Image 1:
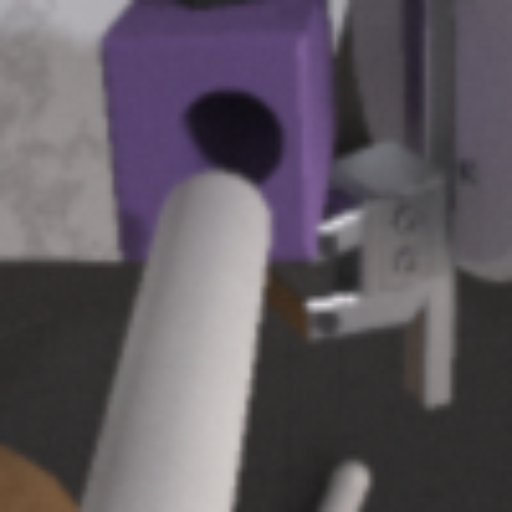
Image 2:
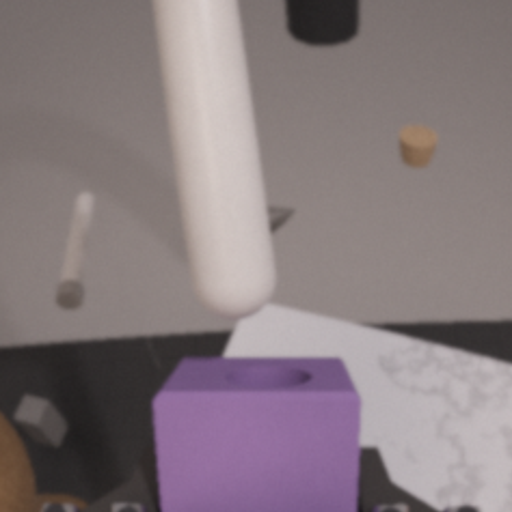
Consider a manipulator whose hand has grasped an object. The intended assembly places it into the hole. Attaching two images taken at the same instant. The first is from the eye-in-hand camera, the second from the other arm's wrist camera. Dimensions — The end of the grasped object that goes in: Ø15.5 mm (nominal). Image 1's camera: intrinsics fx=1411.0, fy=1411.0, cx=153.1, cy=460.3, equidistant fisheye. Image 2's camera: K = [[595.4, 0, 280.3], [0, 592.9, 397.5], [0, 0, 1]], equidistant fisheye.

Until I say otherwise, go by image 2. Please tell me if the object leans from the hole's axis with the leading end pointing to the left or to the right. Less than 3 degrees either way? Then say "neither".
right
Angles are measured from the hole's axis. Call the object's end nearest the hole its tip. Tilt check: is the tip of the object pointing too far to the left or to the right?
right
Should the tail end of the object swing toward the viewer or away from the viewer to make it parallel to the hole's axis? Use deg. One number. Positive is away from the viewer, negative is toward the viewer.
1
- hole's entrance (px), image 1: (230,141)
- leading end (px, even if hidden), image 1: (219,200)
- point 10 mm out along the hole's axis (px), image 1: (222,162)
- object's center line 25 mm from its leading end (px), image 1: (201,292)
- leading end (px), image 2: (239,318)
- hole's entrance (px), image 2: (268,376)
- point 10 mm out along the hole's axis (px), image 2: (268,324)
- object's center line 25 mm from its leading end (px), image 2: (220,186)
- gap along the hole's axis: 11.2 mm
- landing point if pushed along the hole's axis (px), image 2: (240,375)
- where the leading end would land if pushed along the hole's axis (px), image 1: (228,174)
